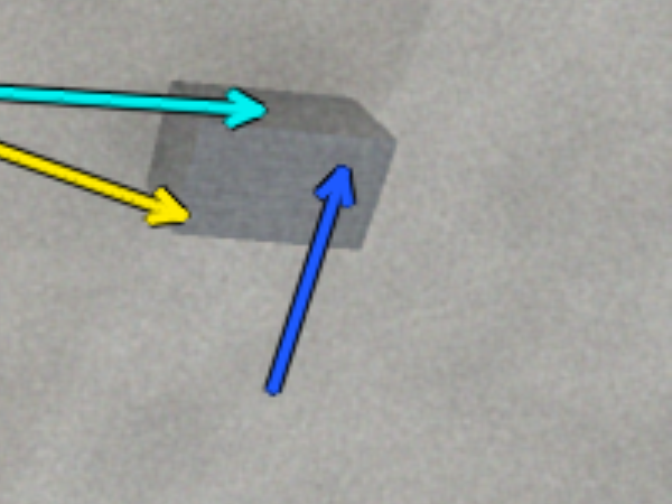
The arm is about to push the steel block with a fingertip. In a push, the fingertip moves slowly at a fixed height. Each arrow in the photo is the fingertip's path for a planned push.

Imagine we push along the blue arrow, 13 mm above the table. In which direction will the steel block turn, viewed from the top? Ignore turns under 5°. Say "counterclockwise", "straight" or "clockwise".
counterclockwise
